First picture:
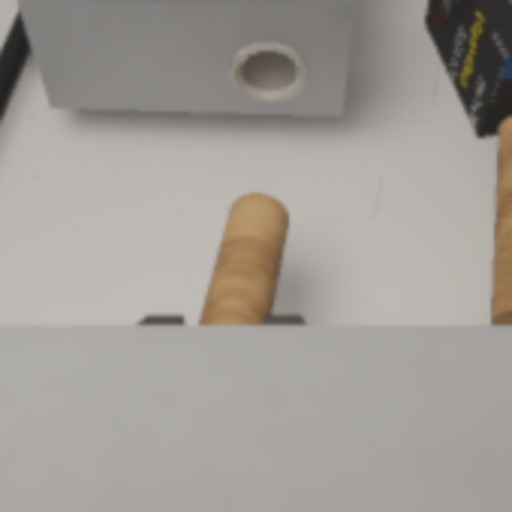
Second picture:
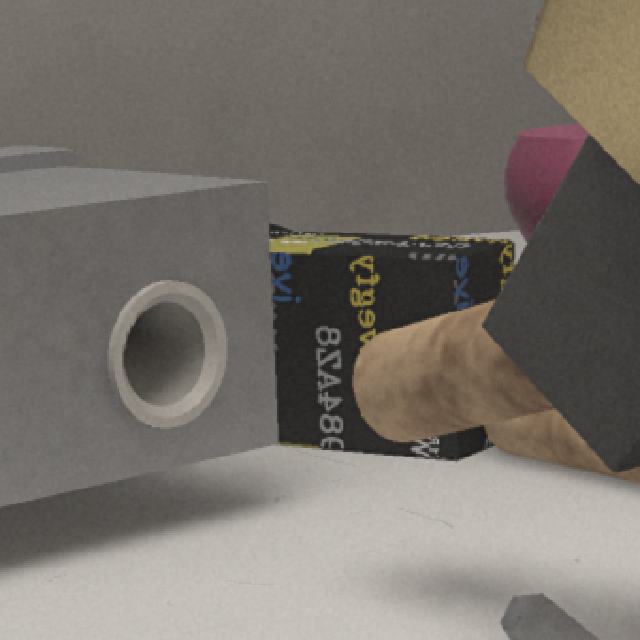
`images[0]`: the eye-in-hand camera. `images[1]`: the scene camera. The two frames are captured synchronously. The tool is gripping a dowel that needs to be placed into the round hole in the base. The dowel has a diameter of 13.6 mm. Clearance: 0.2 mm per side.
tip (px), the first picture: [259, 217]
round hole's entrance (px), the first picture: [268, 75]
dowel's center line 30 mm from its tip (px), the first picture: [237, 312]
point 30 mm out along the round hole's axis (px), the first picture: [264, 171]
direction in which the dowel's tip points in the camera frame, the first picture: [0.14, -0.67, 0.73]
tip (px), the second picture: [399, 386]
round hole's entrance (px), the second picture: [171, 355]
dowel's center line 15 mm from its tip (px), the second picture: [476, 366]
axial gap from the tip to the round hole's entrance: 43.3 mm
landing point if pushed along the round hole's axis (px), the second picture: [168, 350]
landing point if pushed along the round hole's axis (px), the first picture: [266, 73]
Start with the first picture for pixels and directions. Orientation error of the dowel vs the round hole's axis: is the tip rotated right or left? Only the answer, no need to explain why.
right
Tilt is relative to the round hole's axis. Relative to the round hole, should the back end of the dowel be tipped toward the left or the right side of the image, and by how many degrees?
Toward the right side, 6 degrees
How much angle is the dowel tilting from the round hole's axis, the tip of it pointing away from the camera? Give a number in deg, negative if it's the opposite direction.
16
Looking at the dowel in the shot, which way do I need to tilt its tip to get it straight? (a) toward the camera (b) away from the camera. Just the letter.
a
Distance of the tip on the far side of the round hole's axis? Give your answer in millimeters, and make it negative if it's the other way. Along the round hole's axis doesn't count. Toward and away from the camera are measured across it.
-0.7
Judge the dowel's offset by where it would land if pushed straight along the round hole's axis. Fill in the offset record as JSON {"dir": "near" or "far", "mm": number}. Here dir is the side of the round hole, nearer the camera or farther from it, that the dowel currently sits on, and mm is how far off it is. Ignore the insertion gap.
{"dir": "near", "mm": 0.7}
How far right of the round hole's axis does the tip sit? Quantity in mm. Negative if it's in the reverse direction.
-0.5
